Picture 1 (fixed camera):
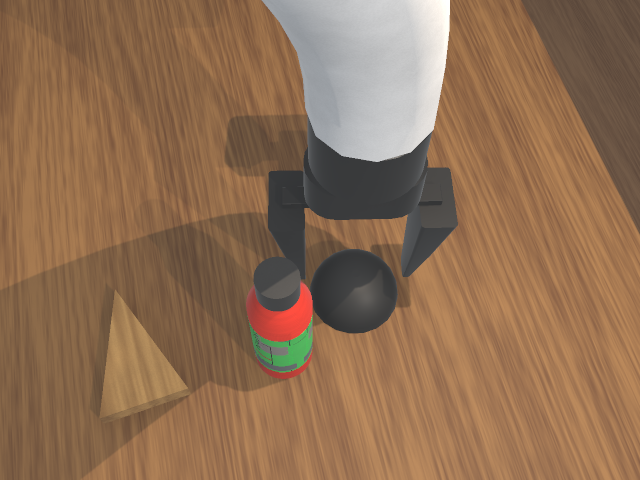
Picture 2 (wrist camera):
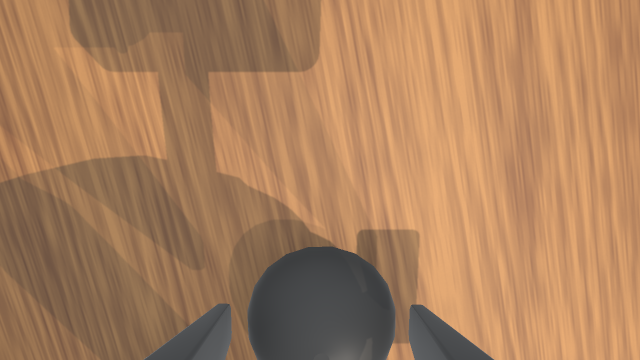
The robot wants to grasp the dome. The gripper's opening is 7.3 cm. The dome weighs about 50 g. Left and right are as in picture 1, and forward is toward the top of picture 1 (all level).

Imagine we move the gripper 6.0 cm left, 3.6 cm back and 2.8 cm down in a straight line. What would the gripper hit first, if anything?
The dome
